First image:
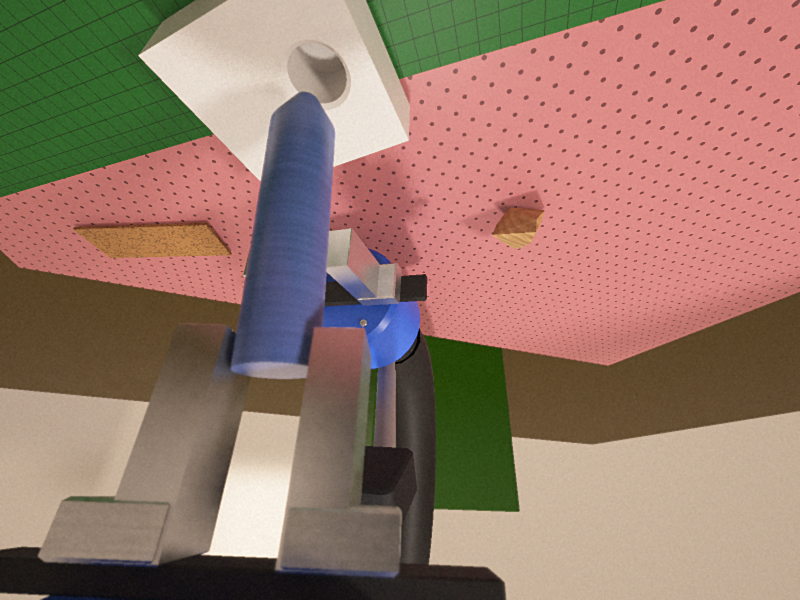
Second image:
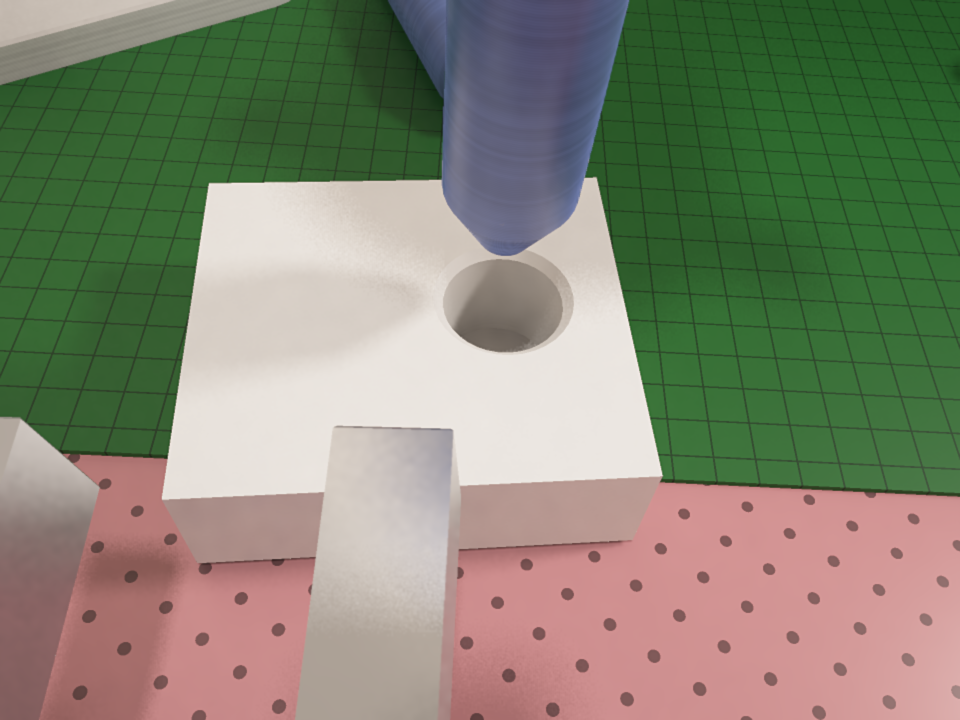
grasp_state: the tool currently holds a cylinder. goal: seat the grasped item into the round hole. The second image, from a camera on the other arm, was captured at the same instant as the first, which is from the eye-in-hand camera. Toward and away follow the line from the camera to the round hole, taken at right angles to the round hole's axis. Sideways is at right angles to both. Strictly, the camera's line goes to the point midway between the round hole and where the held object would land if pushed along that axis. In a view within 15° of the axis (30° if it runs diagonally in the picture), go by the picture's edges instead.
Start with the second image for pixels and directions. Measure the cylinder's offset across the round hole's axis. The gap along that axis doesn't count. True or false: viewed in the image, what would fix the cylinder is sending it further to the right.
True
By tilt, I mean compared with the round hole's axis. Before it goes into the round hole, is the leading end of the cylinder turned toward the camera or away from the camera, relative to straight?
away
